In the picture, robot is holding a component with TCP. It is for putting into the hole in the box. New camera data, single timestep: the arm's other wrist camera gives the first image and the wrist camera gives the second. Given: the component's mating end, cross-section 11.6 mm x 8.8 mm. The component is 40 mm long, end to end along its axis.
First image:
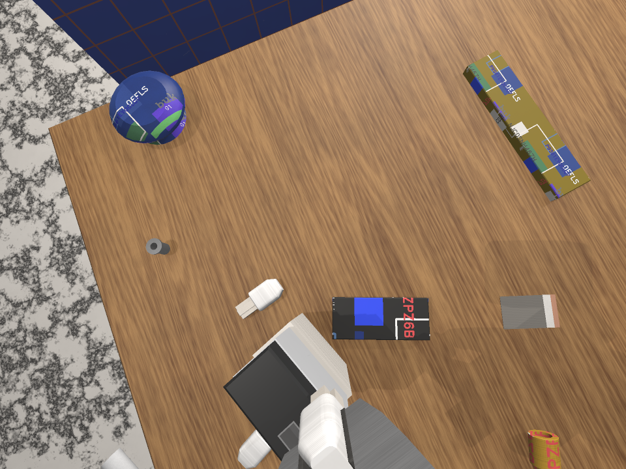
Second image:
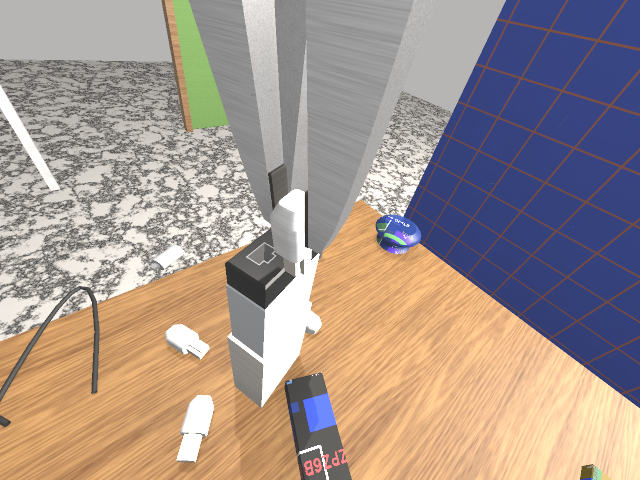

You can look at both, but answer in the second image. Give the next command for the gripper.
Tilt the component's tail end 7 deg to the right and 5 deg away from the viewer, pivoting on its leading end. Turn it 3 deg anticlockwise, as seen from its tail end. Move the component 17.4 mm to the left and 7.5 mm away from the viewer. Then guide it straight in.
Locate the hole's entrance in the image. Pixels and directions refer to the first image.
(296, 442)
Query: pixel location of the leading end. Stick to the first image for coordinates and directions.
(327, 402)
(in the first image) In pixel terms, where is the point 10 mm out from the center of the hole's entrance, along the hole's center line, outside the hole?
(294, 454)
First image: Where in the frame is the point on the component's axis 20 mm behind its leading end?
(329, 430)
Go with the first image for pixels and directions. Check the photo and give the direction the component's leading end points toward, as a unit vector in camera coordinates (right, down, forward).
[0.00, 0.02, 1.00]
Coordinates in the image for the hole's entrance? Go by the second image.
(261, 253)
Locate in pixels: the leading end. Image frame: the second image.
(298, 265)
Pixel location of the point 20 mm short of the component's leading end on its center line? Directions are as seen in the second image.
(296, 237)
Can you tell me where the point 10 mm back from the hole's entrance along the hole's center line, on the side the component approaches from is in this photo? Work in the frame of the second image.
(262, 238)
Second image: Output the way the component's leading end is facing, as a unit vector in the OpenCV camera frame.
[-0.04, 0.66, 0.75]
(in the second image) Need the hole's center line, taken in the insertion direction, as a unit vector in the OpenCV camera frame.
[-0.16, 0.72, 0.68]
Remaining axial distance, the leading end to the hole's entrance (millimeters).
1.4 mm
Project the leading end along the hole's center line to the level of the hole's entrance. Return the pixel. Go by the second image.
(297, 267)
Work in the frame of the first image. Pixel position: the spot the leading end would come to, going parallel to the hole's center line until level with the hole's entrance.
(327, 400)
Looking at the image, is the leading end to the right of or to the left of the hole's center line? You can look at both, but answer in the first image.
right
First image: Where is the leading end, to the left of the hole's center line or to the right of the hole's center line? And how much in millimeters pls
right, 8.8 mm
